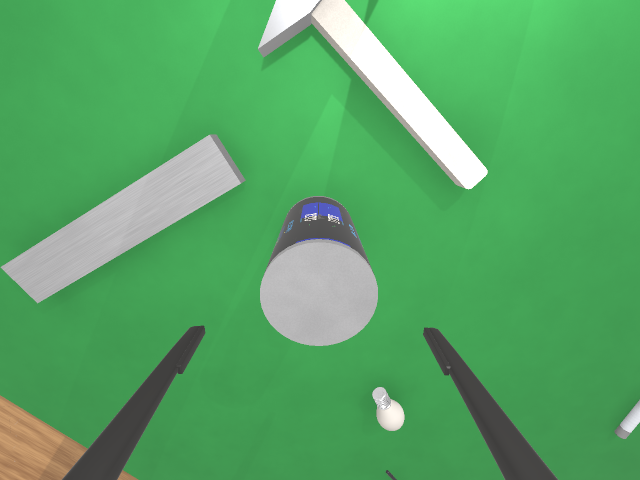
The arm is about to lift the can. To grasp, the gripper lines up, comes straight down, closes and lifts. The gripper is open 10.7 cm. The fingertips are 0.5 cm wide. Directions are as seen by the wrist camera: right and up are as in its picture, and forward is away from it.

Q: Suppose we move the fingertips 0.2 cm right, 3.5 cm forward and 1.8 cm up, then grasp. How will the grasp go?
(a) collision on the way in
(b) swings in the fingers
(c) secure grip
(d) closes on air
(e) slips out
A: c
